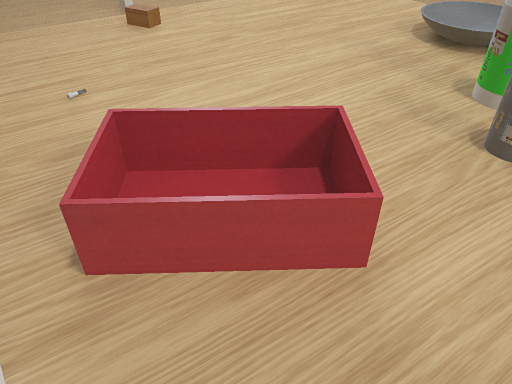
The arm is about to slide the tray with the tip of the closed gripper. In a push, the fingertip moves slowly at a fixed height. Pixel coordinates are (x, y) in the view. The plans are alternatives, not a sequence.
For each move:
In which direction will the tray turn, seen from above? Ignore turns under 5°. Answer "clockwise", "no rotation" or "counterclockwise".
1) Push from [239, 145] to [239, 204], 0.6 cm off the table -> clockwise
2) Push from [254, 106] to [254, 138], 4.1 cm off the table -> clockwise
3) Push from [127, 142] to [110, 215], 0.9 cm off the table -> counterclockwise
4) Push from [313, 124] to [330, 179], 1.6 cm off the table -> clockwise
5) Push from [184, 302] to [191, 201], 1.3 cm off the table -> clockwise
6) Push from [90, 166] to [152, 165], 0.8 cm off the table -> clockwise
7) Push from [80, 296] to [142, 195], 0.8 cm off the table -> clockwise
